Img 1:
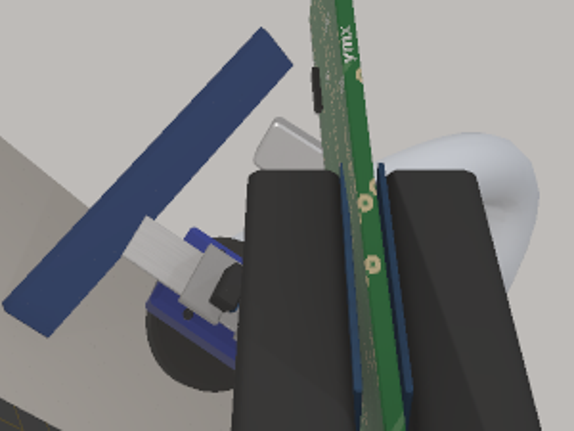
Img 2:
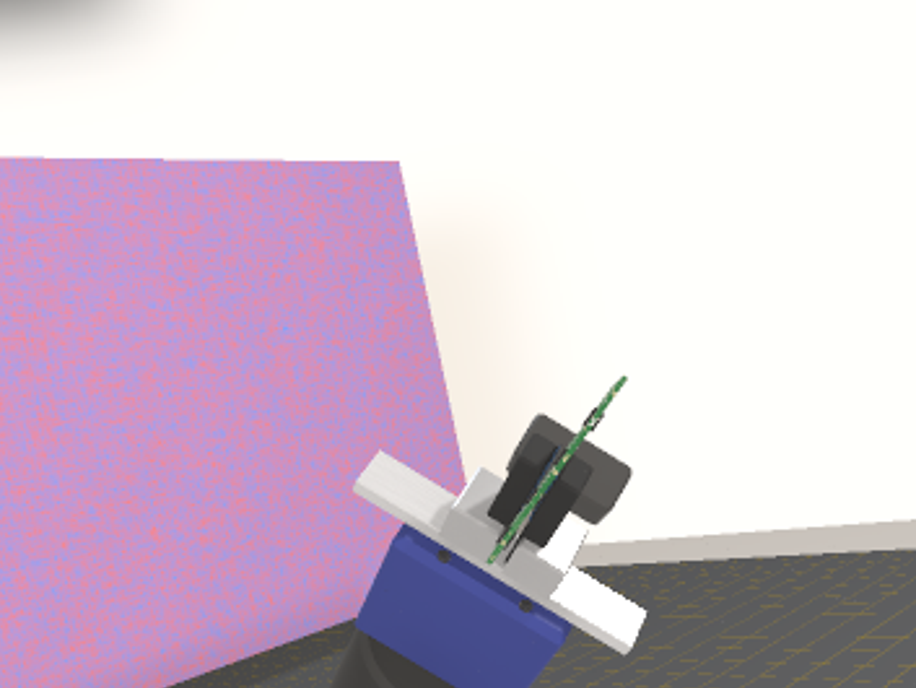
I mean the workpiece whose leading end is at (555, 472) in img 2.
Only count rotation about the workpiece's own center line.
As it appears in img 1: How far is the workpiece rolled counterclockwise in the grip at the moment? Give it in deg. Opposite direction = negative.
5
